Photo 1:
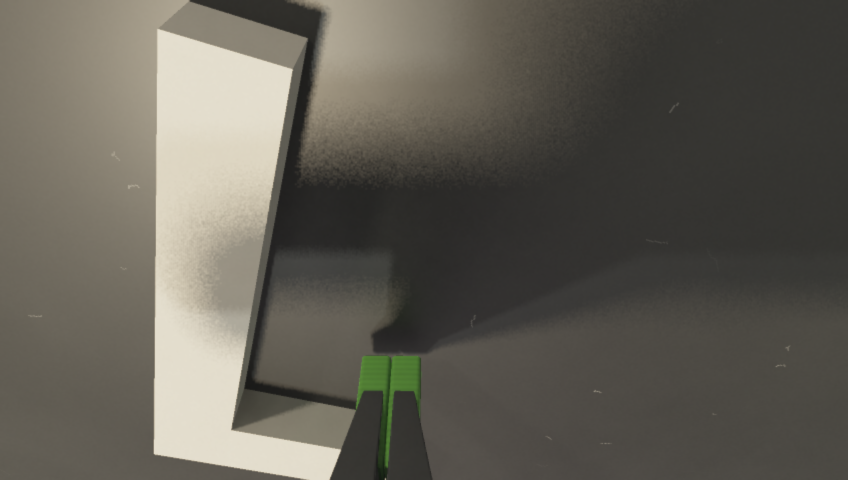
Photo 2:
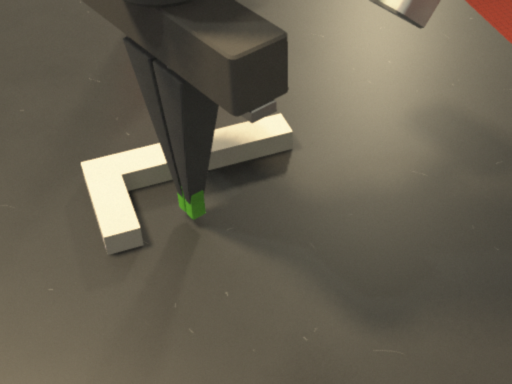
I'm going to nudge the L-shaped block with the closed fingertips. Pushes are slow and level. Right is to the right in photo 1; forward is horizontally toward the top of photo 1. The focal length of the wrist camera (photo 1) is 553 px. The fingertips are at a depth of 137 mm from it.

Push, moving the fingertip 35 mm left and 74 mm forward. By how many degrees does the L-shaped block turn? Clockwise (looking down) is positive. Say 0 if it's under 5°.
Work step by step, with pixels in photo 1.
The push goes from [392, 365] to [162, 77].
In photo 1, it goes mostly up.
The center of mass is at [245, 344].
The push's line passes right of the center of mass.
Pushing up, right of the center of mass, turns it counterclockwise.
Answer: -17

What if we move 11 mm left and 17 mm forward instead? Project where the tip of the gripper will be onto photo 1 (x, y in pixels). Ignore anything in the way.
[341, 318]

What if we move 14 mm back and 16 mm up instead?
[390, 453]

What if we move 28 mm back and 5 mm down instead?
[396, 413]
